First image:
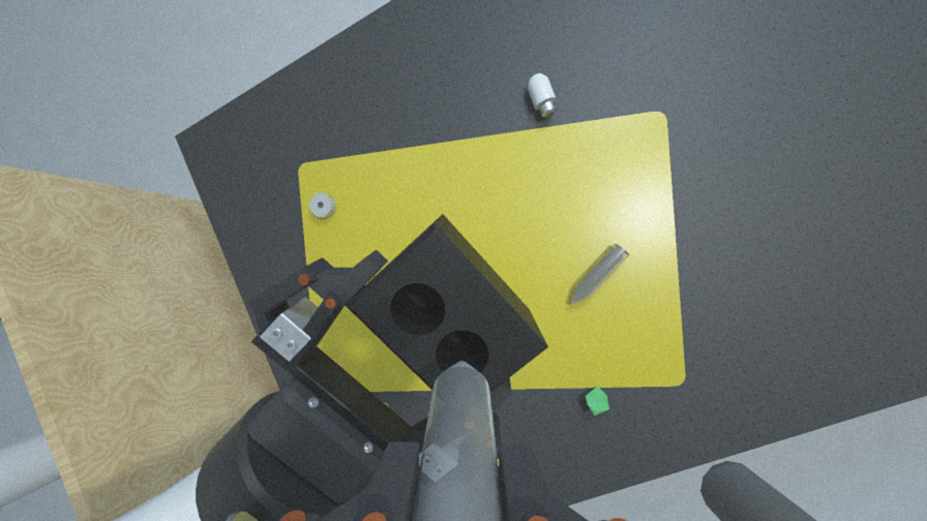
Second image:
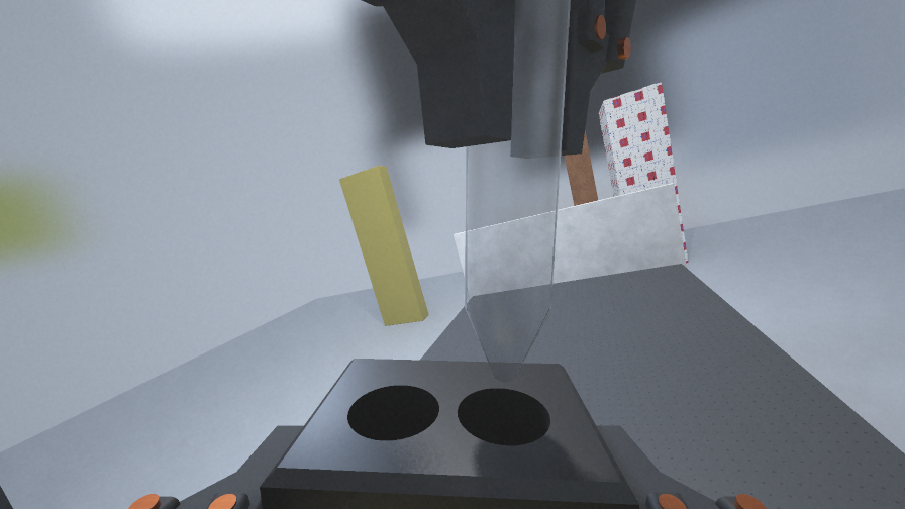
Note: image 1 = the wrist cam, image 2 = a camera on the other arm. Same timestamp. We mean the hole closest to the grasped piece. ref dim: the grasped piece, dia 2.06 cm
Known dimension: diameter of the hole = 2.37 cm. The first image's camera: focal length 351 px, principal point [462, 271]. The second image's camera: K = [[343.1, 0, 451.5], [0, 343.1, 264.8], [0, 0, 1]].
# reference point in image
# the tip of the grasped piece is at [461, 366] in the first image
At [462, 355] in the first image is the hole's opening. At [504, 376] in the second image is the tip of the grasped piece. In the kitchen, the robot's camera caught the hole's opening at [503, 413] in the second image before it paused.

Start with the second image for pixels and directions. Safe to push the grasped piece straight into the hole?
Yes. It's lined up and straight, so slide it straight in.
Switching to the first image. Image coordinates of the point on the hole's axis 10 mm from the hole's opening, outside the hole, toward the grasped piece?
[461, 366]
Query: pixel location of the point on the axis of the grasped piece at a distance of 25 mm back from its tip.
[460, 403]
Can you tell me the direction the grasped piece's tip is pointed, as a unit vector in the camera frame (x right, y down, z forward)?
[0.01, -0.24, 0.97]
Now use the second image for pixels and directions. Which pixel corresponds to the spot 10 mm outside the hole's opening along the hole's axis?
[504, 377]
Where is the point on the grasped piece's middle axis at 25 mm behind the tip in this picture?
[507, 280]
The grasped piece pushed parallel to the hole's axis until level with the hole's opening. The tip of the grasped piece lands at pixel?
[503, 413]
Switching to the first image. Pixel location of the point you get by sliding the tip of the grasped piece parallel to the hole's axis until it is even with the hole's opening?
[462, 355]
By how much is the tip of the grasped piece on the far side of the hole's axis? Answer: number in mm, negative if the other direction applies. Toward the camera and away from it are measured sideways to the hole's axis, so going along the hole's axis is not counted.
0.0
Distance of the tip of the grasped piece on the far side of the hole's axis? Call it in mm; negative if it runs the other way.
0.0
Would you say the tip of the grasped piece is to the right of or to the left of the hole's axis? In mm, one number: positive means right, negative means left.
0.0
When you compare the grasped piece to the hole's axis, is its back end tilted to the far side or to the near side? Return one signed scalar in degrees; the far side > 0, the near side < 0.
0
